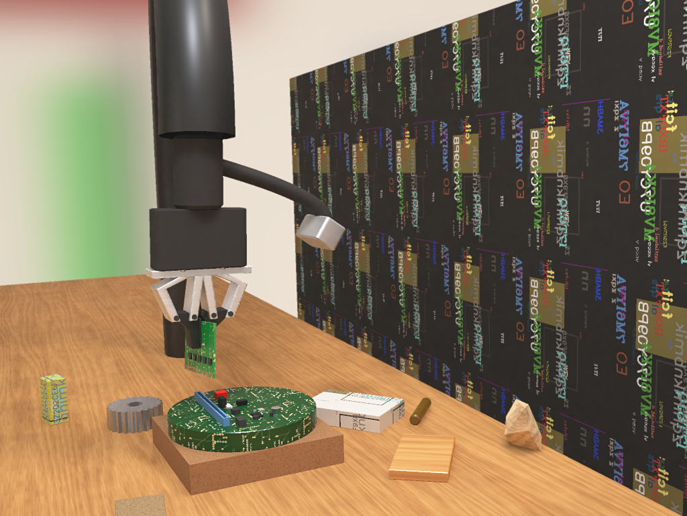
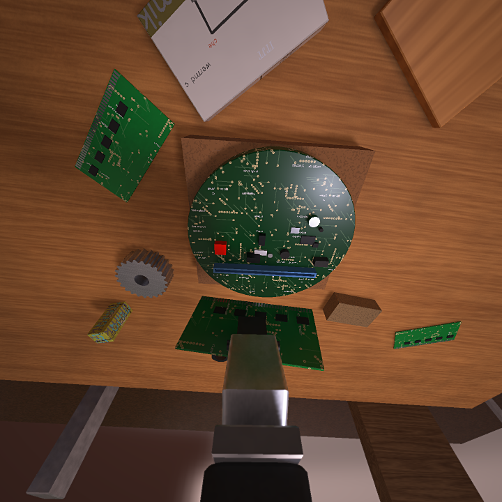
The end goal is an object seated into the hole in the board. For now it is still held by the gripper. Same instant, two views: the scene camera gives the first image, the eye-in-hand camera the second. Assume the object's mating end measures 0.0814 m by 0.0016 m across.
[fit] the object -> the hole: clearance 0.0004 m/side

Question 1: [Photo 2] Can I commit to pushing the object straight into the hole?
No. Swing the object's rear end 6° right and 7° away from the camera, pivoting on its leading end. Shift the object 8 mm right and 6 mm towards the camera. Then push it straight in.
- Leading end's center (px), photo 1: (198, 373)
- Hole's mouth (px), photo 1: (211, 403)
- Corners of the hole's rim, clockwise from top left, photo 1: (196, 392), (199, 391), (226, 416), (223, 417)
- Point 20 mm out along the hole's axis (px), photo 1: (209, 381)
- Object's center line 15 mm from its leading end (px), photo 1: (199, 355)
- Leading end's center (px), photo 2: (255, 303)
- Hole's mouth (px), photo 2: (265, 273)
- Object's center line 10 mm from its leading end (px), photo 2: (254, 312)
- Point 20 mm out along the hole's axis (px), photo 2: (266, 290)
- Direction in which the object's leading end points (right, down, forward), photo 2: [0.13, -0.45, 0.88]
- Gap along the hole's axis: 26 mm
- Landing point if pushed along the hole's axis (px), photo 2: (255, 279)
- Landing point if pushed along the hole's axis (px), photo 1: (200, 402)
